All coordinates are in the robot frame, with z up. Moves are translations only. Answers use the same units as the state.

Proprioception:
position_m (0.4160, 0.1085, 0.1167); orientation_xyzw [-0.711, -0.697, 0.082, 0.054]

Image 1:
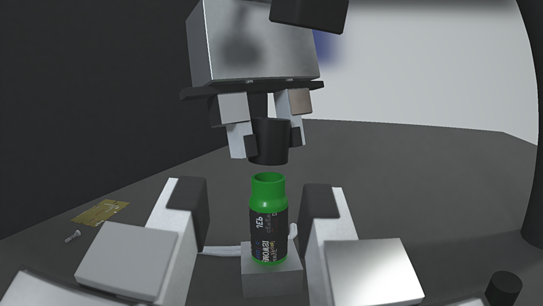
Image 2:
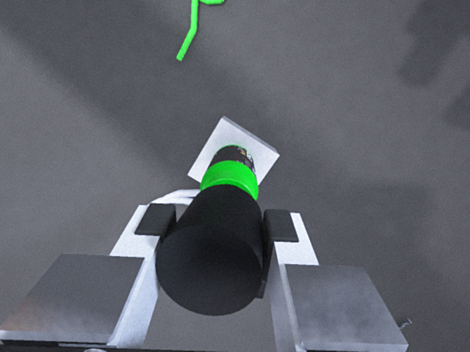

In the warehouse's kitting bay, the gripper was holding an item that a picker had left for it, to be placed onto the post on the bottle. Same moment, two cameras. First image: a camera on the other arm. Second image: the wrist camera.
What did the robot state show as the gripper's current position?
(0.4160, 0.1085, 0.1167)
